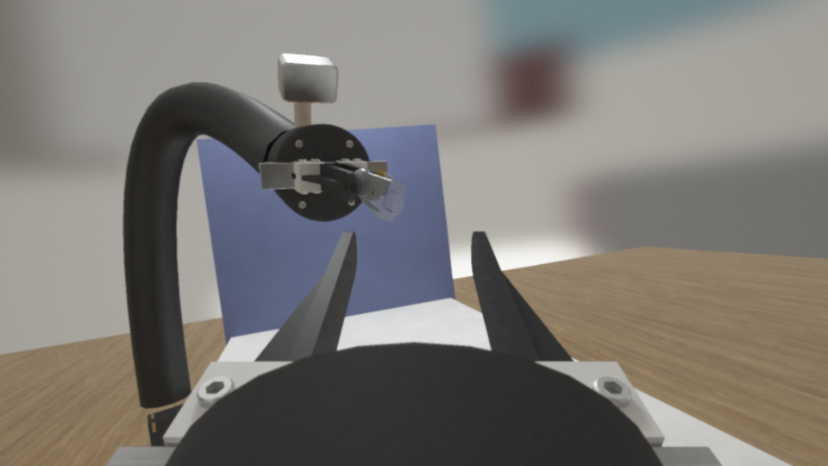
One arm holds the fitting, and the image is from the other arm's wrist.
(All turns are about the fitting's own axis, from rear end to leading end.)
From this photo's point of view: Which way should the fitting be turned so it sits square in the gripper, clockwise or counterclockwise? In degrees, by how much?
counterclockwise, 19°

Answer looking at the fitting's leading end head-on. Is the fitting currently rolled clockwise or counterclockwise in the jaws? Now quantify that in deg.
clockwise, 19°
